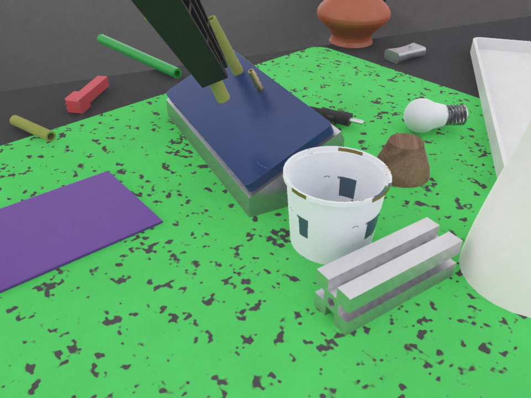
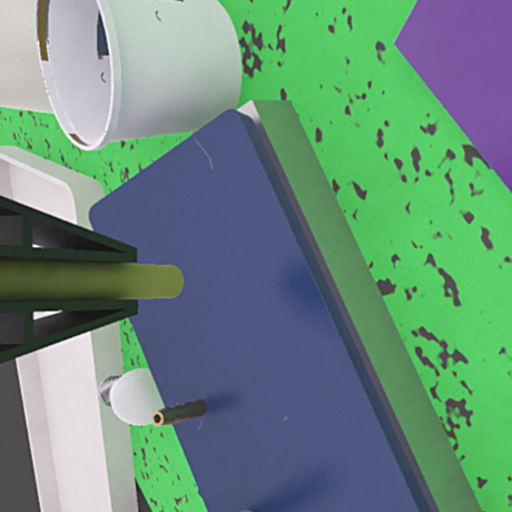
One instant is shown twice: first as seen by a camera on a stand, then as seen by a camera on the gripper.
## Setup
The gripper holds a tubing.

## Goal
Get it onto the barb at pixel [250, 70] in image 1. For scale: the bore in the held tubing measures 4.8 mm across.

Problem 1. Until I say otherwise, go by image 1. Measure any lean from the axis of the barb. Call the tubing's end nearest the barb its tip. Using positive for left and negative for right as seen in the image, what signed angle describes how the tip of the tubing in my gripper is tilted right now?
4°
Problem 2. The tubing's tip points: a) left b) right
a
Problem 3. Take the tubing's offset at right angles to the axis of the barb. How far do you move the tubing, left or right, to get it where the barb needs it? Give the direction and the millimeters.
20.3 mm right
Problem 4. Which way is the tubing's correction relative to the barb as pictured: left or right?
Right
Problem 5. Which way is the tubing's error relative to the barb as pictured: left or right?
Left
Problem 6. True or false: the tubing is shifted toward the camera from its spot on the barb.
True
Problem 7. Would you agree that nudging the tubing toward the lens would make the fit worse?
Yes
